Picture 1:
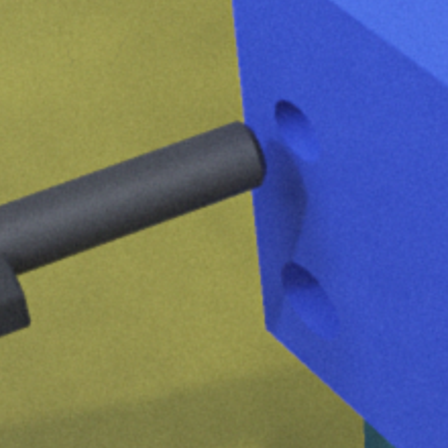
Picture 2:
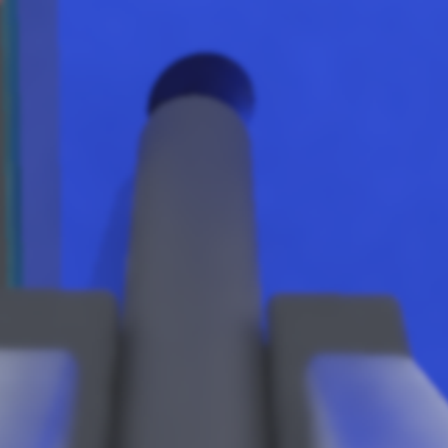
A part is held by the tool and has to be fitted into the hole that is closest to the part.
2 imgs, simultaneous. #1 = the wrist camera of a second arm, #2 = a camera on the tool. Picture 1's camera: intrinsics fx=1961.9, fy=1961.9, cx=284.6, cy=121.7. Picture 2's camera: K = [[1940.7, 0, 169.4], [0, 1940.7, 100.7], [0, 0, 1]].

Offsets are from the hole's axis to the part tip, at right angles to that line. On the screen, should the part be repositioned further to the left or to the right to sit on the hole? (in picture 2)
It should be repositioned further to the right.
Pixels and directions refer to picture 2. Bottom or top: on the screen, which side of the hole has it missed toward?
bottom
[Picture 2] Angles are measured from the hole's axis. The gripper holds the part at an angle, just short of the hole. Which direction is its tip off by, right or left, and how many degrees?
Right, 15 degrees
